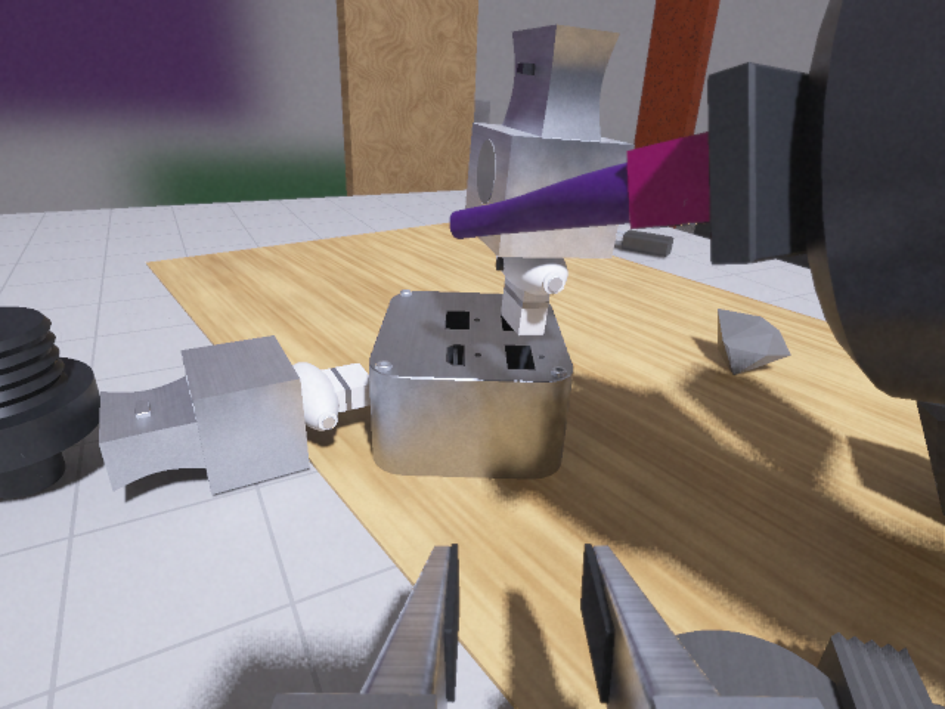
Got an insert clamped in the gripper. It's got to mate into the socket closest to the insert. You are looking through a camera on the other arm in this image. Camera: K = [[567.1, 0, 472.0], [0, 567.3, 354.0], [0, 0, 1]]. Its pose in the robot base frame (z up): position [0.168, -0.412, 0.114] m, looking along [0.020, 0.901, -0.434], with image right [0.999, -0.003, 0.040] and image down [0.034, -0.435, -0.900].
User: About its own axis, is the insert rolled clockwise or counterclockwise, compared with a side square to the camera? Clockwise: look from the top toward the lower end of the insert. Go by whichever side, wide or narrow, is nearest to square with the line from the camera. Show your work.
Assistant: Across its lower end, its midline runs from [509, 325] to [532, 324]
Square to the camera, that would run from [509, 323] to [533, 326]
So it's rolled about 23° counterclockwise
Final answer: Counterclockwise

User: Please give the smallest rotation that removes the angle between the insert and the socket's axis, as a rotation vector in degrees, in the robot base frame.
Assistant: [0, -3, 0]

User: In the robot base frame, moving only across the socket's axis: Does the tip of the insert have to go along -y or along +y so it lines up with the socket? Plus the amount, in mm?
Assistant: 0.0 mm

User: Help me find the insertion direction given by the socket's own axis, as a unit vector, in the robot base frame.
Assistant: [0.00, 0.00, -1.00]

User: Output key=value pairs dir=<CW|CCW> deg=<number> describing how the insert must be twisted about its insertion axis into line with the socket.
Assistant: dir=CW deg=15

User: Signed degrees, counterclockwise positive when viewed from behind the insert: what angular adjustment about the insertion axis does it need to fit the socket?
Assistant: -15

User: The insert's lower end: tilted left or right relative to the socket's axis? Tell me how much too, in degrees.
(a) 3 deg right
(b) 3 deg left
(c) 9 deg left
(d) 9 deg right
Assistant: b

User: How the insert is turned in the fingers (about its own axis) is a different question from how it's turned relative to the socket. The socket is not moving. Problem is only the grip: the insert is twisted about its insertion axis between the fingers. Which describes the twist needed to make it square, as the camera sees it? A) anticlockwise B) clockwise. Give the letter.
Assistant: A
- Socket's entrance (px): [519, 356]
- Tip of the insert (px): [521, 324]
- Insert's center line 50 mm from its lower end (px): [544, 156]
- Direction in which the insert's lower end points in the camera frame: [-0.09, 0.90, 0.43]
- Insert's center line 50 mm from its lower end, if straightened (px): [535, 155]
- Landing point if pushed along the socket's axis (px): [518, 356]
